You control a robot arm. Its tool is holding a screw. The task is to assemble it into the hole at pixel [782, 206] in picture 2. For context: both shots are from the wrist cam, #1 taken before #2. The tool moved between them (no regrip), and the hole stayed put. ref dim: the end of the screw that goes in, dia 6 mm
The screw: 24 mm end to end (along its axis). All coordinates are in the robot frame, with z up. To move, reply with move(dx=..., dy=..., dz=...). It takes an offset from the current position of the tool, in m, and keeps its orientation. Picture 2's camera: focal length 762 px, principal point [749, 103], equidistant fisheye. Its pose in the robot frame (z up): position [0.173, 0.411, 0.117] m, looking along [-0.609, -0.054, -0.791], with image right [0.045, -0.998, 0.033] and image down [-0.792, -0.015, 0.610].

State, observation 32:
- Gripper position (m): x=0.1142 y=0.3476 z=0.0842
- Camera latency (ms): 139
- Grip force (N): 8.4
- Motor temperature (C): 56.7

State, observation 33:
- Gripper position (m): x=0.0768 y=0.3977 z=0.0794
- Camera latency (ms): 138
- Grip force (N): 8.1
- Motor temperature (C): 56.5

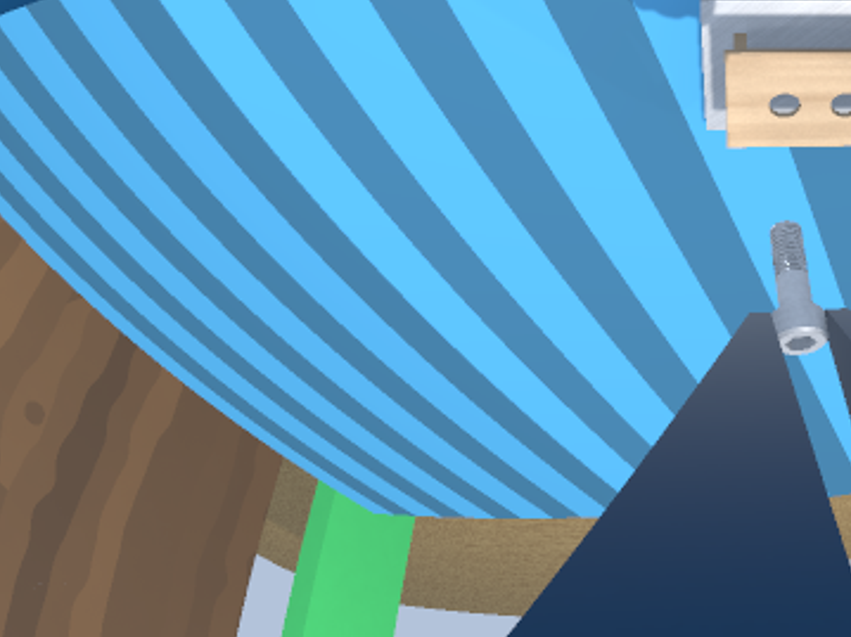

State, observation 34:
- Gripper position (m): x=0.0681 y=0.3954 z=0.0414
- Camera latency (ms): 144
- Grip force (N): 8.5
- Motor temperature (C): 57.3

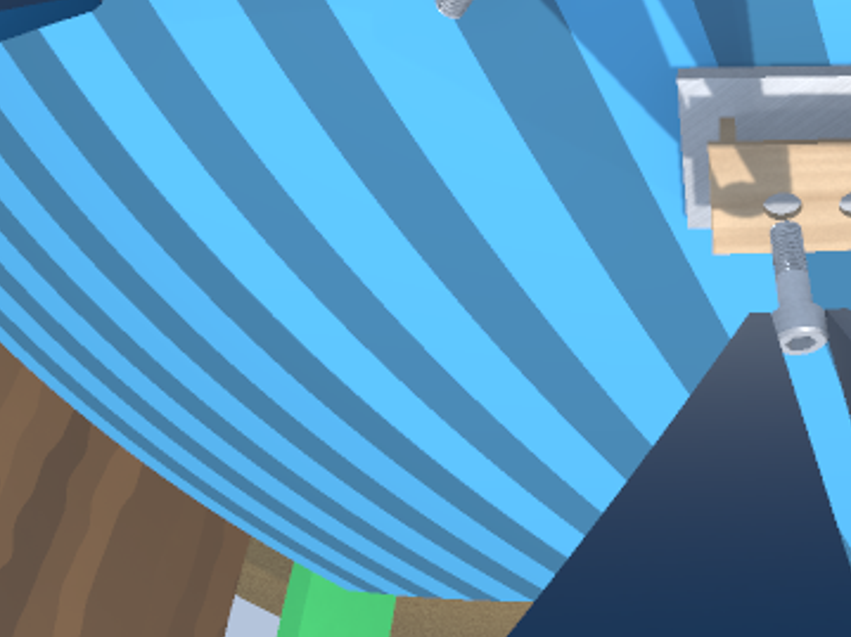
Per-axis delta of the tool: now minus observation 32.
x=-0.0461 y=0.0478 z=-0.0428
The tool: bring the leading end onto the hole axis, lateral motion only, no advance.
move(dx=-0.0007, dy=0.0000, dz=0.0000)
